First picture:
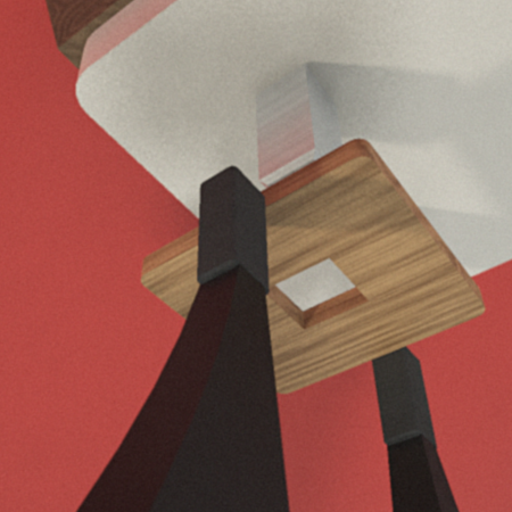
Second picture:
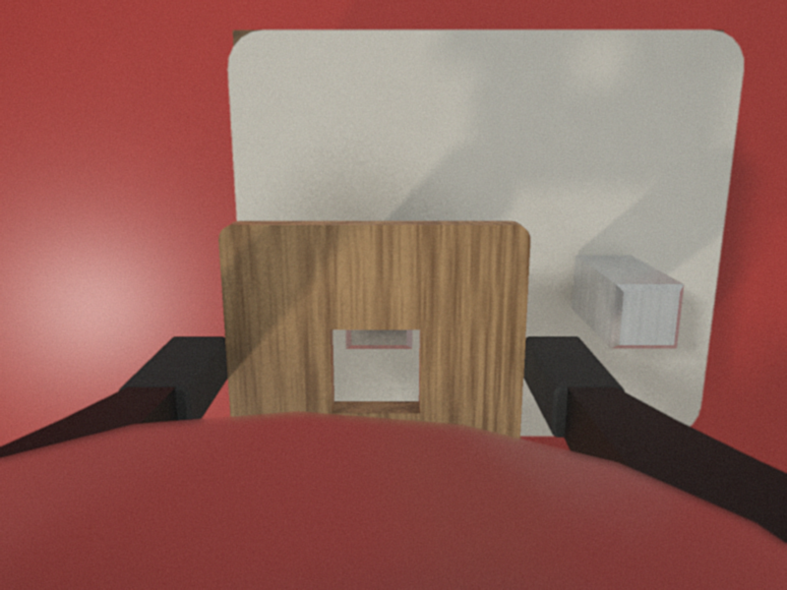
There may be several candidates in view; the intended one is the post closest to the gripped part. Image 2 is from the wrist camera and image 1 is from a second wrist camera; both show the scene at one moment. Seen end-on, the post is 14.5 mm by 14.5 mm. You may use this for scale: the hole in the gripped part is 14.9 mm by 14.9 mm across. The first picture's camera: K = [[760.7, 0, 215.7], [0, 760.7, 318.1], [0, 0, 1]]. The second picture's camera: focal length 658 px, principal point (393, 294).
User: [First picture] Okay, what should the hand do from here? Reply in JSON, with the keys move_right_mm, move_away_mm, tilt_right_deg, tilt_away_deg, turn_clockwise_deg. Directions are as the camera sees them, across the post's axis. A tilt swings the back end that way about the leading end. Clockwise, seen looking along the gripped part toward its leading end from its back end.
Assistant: {"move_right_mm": -0.1, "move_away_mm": 0.0, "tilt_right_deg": 0, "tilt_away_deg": 0, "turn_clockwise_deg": 0}
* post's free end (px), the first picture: (304, 189)
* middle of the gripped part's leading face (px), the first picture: (314, 277)
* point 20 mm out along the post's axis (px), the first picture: (311, 253)
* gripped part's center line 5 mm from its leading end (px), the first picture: (316, 295)
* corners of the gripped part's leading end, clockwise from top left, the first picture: (137, 260), (362, 132), (483, 293), (280, 378)
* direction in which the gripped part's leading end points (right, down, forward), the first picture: [0.01, -0.77, 0.64]
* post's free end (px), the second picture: (378, 318)
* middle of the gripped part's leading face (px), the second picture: (376, 361)
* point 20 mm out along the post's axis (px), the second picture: (376, 350)
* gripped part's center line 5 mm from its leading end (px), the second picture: (375, 372)
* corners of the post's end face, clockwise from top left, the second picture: (350, 291), (406, 291), (406, 345), (351, 345)
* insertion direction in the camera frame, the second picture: [0.00, -0.25, 0.97]
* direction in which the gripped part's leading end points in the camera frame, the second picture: [0.00, -0.25, 0.97]
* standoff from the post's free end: 2.64 cm
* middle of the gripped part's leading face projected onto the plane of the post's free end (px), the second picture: (379, 318)
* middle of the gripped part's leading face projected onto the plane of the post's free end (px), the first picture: (305, 189)
